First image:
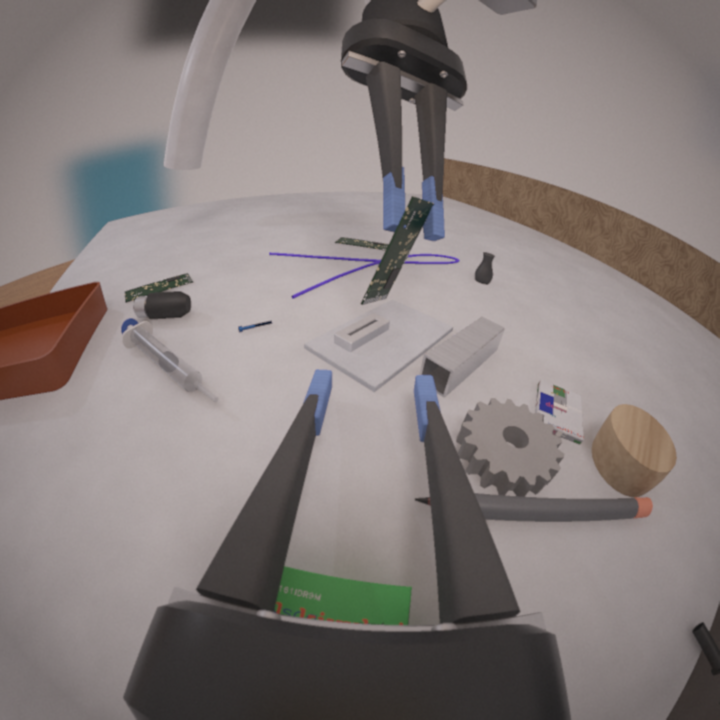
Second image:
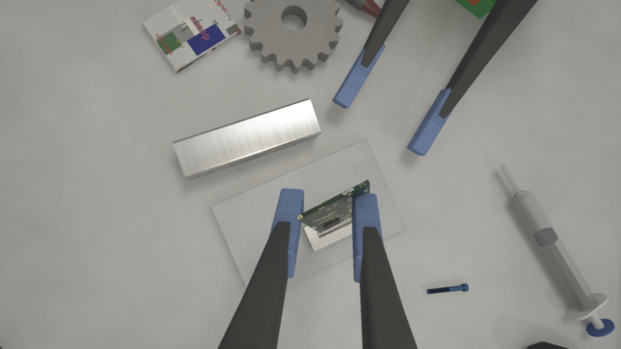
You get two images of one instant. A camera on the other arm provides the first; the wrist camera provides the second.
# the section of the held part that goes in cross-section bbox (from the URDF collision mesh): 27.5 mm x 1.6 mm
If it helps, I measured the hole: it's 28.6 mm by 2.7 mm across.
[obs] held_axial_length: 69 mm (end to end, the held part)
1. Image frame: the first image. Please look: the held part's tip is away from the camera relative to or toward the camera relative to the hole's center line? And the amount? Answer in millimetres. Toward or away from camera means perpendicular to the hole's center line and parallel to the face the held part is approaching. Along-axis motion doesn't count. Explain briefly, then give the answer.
The first image: tip at [373, 301], hole at [363, 326]
The second image: tip at [344, 219], hole at [342, 224]
Let g be the gap along the axis, d the offset away from the first image's camera, and s the offset to the right in the first image
s ≈ 4.7 mm
In the first image it looks 16.0 mm out along the axis: 0.86 g + 0.51 d - 0.01 s = 16.0
In the second image it looks -2.5 mm across the axis (down is positive): 0.96 d - 0.29 s = -2.5
Solving: g = 19.4 mm, d = -1.2 mm
So: Toward, 1.2 mm
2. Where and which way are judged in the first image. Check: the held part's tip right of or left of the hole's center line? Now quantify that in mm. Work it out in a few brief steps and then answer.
Tip at [373, 301], hole at [363, 326]
Gap along the axis ≈ 19.4 mm
Pushed straight in, it lands at [370, 328]
Its miss has a component of 7.2 px right
Scale that way ≈ 1.54 px/mm
Offset = 7.2 / 1.54 = 4.7 mm
So: Right, 4.7 mm
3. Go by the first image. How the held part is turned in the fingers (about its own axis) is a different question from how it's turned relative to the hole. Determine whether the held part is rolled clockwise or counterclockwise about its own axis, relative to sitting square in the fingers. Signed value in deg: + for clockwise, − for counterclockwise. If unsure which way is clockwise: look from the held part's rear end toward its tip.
-30
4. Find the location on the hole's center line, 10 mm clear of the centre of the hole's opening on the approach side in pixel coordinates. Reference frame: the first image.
[364, 313]
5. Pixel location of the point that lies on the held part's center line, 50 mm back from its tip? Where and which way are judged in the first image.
[409, 229]
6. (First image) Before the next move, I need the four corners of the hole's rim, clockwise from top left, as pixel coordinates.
[347, 333], [375, 318], [378, 320], [350, 335]
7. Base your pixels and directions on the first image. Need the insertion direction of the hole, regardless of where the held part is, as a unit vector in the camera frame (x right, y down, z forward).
[-0.08, 0.80, 0.60]
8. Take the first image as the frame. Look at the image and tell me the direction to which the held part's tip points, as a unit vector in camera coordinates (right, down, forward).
[-0.38, 0.74, 0.56]
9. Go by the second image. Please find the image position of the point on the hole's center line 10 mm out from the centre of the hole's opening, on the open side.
[346, 225]
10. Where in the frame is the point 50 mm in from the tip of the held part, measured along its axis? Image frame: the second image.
[336, 206]
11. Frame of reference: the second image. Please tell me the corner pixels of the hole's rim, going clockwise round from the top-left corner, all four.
[317, 232], [364, 211], [366, 215], [319, 237]
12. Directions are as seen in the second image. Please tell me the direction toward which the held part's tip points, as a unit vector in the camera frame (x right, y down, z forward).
[0.13, 0.20, 0.97]
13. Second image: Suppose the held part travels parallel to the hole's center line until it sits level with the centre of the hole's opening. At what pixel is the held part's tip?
[336, 217]
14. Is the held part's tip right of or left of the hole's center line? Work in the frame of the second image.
Left
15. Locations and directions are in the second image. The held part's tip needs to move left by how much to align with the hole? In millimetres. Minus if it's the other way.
-3.5
